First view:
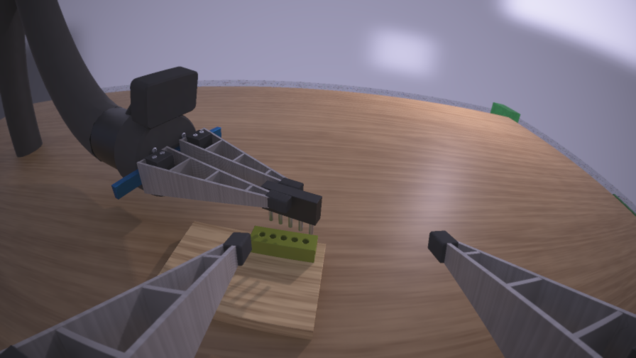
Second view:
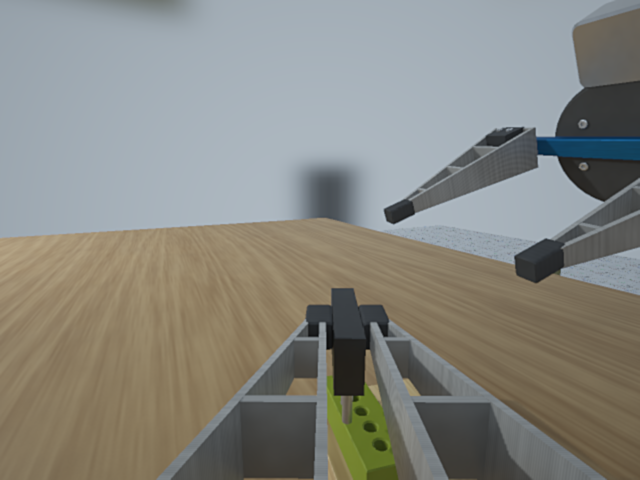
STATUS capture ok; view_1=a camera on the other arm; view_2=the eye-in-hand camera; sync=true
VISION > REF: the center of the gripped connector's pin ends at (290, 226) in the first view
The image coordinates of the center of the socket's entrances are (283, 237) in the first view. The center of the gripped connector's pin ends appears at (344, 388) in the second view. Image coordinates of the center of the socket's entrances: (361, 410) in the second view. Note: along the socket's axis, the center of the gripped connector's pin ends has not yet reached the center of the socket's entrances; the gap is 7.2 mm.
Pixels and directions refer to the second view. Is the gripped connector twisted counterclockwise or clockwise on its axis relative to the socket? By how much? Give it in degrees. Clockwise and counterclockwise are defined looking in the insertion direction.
clockwise, 15.7 degrees

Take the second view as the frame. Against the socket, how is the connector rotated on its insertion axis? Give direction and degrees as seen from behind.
Clockwise 15.7°

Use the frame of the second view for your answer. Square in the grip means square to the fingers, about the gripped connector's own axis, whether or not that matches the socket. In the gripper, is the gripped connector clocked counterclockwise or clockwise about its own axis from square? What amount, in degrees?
0.0 degrees

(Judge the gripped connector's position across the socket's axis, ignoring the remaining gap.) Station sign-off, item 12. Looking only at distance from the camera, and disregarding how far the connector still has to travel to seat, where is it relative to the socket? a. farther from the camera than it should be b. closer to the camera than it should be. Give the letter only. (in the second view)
a

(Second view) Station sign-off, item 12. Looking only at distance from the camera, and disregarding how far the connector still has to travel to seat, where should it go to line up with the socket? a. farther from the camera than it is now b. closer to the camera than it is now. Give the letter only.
b

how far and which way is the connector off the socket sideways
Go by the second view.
6.3 mm left

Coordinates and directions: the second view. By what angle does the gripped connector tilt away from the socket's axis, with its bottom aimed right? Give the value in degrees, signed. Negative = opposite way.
-0.6

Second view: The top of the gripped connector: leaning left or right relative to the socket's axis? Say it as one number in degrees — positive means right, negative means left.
0.6

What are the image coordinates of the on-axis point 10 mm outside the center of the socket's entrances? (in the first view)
(283, 227)

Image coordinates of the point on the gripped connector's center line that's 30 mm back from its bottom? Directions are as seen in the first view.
(290, 191)

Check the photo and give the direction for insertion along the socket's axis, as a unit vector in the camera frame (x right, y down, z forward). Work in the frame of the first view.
[-0.09, 0.85, 0.53]

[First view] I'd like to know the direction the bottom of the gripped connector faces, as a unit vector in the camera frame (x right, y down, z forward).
[-0.07, 0.85, 0.53]

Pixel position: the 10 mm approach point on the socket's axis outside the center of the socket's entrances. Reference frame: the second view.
(362, 385)

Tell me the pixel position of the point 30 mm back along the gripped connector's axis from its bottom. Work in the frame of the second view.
(345, 309)

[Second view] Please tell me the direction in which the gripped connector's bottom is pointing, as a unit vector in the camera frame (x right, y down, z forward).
[0.00, 0.98, 0.21]

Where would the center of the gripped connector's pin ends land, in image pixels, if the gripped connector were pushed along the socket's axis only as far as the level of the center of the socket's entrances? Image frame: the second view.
(343, 406)

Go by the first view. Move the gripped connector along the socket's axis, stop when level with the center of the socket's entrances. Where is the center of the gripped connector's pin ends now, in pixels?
(290, 233)
